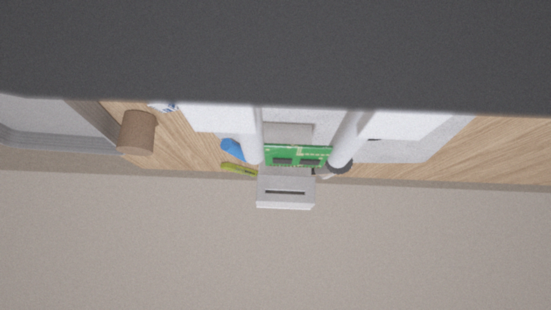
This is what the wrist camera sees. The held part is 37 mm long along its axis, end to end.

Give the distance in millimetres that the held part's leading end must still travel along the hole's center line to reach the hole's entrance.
Hard to tell from nearly end-on: about 71 to 99 mm. A side view would help.
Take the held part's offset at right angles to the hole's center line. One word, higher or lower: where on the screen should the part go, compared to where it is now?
lower
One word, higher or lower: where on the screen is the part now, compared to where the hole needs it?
higher
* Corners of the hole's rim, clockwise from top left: (265, 189), (304, 191), (304, 194), (265, 192)
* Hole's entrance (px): (285, 192)
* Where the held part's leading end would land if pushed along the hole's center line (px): (285, 190)
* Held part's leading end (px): (293, 165)
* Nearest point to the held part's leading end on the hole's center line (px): (292, 167)
